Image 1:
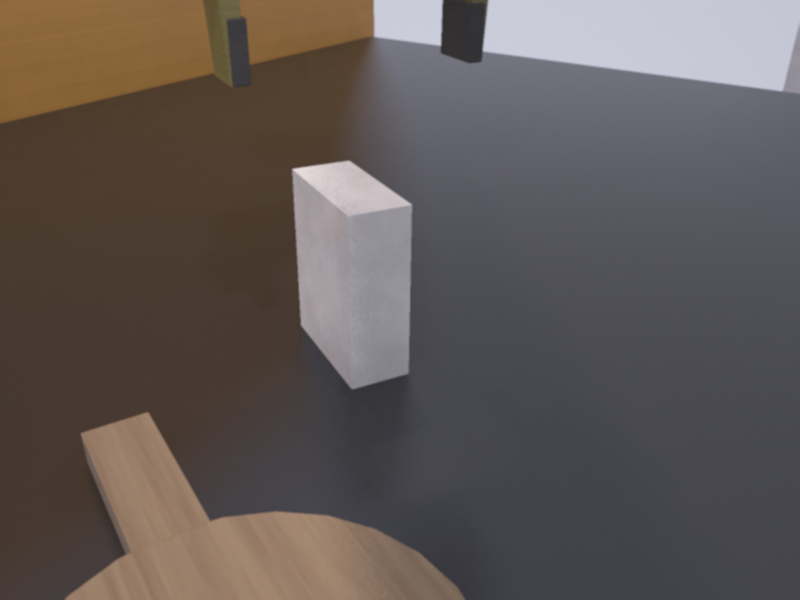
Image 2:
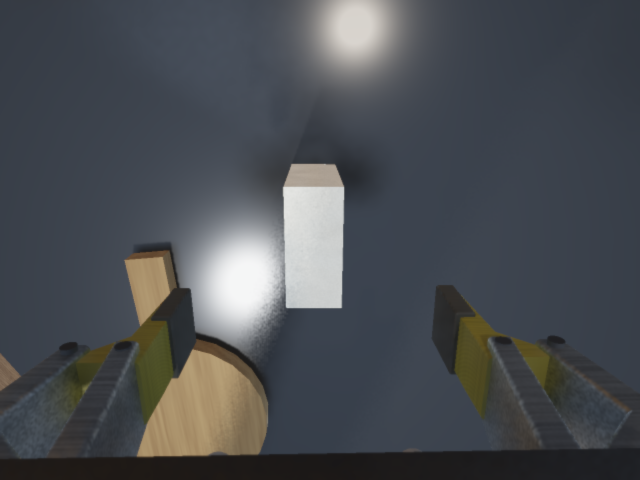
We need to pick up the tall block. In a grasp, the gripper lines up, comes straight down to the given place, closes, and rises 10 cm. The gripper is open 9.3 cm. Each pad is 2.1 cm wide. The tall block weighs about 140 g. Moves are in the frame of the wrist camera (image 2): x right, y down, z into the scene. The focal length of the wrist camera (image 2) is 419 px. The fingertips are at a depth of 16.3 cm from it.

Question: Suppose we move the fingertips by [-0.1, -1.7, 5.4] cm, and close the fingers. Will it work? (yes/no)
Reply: yes

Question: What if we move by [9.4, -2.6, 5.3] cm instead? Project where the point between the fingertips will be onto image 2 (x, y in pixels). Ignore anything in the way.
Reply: [497, 246]

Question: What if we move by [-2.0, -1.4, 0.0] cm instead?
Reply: [262, 276]

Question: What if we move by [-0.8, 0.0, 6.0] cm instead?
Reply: [300, 294]

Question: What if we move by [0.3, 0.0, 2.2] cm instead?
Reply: [321, 305]
